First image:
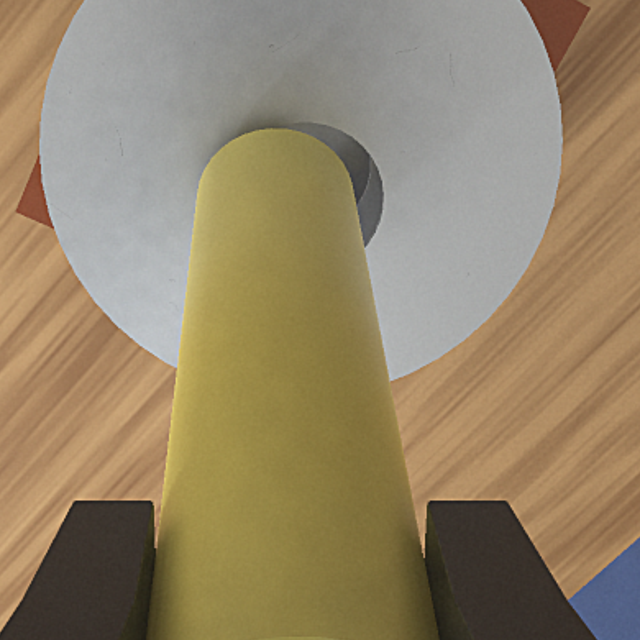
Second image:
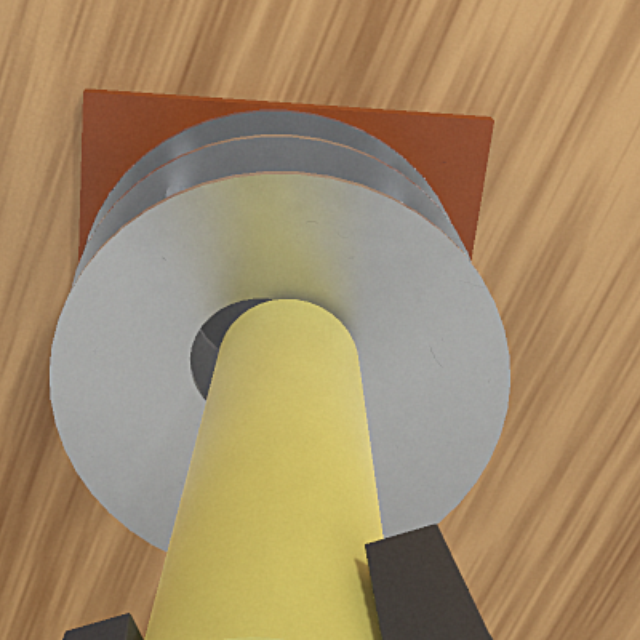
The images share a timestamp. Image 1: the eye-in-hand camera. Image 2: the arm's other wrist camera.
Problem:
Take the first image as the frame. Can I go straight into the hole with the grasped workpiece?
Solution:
No. Swing the grasped workpiece's tail end 10° towards the camera, pivoting on its leading end. Shift the grasped workpiece 0.60 cm right and 0.17 cm away from the camera. Then push it straight in.
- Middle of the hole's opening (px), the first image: (304, 200)
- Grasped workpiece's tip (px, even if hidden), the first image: (275, 198)
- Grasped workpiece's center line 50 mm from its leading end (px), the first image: (280, 331)
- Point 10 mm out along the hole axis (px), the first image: (306, 214)
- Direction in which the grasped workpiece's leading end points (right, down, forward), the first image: [-0.01, -0.48, 0.88]
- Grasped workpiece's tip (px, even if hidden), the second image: (288, 364)
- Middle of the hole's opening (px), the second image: (260, 362)
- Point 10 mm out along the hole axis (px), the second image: (261, 385)
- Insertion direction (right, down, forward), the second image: [0.05, -0.33, 0.94]
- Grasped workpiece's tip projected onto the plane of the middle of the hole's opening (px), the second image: (287, 358)
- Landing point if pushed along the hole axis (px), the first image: (275, 195)
